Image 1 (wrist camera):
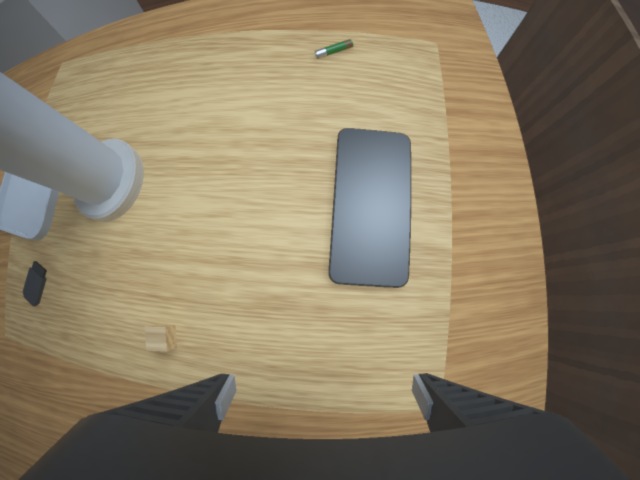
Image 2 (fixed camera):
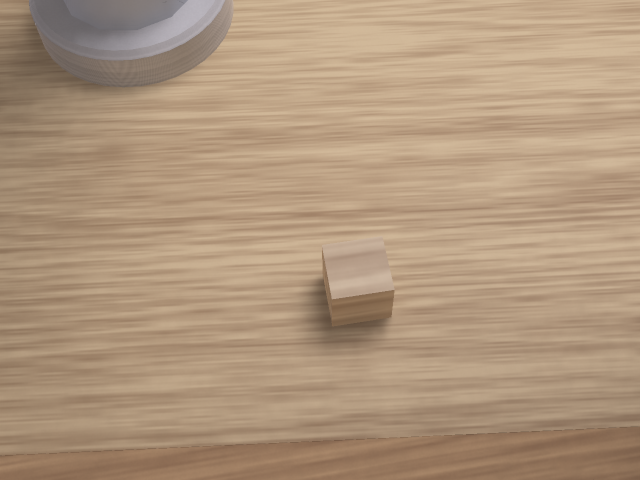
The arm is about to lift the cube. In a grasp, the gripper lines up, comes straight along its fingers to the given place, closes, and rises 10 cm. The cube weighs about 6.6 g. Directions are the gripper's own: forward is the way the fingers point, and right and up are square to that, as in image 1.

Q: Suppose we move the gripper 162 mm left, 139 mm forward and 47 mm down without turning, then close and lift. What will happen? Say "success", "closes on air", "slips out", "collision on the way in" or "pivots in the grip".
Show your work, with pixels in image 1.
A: Open fingertips: [118, 332] and [182, 340]
Their height above the table: 16 mm
Way in: clear.
The fingers overlap it by 7 mm from their tips.
Width at the pads: 21 mm
Once gripped, the pads press on it head-on.
Weight: about 6.6 g
Center of mass: [161, 337]
The pads can hold that.
Answer: success

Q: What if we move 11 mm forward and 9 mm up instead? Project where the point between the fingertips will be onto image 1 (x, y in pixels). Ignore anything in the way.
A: [323, 354]

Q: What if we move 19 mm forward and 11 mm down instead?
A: [324, 383]
